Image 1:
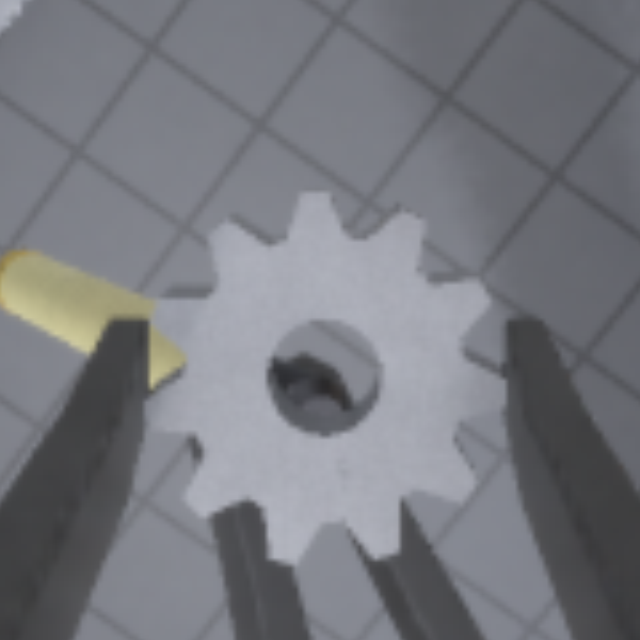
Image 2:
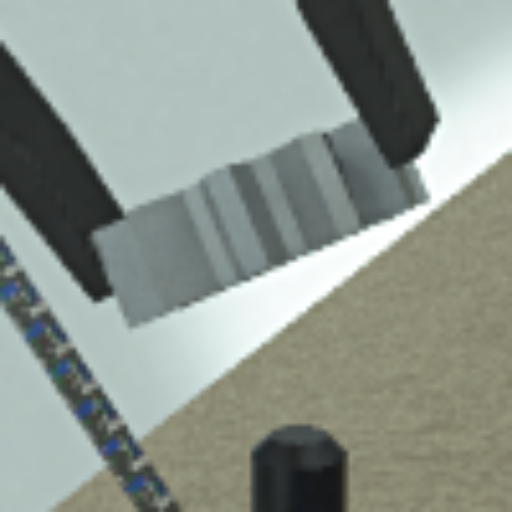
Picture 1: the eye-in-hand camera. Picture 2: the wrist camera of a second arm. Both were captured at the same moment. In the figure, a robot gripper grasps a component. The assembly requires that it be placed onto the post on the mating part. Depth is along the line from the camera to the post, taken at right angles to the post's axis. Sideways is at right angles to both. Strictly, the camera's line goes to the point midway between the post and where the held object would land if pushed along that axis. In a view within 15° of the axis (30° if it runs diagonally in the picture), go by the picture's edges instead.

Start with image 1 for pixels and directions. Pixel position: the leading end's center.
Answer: (325, 360)
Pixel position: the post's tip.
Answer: (320, 424)
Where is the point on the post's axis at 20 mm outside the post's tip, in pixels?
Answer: (400, 462)
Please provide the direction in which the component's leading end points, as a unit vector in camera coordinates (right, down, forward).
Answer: [0.01, 0.10, 0.99]
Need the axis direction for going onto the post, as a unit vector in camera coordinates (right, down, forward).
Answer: [-0.43, 0.07, 0.90]
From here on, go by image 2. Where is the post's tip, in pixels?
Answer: (298, 434)
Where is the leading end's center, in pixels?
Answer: (280, 265)
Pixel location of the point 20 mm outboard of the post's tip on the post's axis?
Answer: (298, 249)
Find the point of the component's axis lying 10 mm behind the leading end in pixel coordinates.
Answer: (246, 183)
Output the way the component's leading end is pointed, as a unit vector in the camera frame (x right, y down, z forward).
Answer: [0.39, 0.92, -0.08]
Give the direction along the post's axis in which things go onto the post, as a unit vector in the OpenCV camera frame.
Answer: [0.00, 0.99, 0.14]
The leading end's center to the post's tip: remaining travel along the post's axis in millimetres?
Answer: 15.6 mm
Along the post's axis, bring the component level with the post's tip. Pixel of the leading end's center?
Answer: (281, 399)
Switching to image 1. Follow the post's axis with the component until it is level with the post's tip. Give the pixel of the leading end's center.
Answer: (267, 337)
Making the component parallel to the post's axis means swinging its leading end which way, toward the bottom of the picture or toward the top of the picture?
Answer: Down
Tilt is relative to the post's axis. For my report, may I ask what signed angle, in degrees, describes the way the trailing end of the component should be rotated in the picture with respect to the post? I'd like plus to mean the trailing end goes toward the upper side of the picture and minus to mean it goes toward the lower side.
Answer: +9°
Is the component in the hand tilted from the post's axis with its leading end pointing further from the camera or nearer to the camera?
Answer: Further
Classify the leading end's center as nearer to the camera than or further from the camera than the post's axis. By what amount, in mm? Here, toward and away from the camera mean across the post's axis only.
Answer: 10.7 mm nearer
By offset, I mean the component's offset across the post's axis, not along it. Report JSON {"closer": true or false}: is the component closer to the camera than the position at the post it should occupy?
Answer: {"closer": true}
